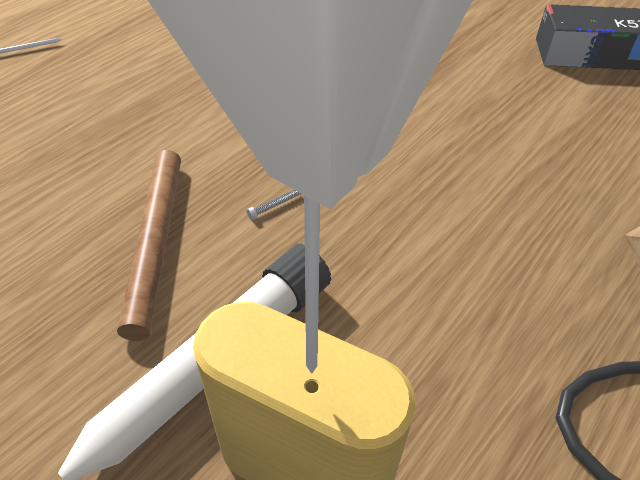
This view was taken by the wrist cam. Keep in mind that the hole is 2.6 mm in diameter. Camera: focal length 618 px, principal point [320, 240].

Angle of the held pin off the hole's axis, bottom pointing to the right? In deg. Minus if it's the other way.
0.1
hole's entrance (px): [312, 386]
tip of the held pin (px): [311, 372]
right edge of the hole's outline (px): [318, 386]
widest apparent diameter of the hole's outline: 13 px
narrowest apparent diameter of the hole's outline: 12 px
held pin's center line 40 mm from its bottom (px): [312, 235]
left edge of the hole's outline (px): [305, 386]
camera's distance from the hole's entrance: 12.5 cm
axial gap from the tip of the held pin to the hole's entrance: 5 mm
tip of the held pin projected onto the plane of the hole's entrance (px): [311, 386]
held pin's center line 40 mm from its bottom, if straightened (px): [312, 235]
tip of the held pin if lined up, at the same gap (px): [312, 373]
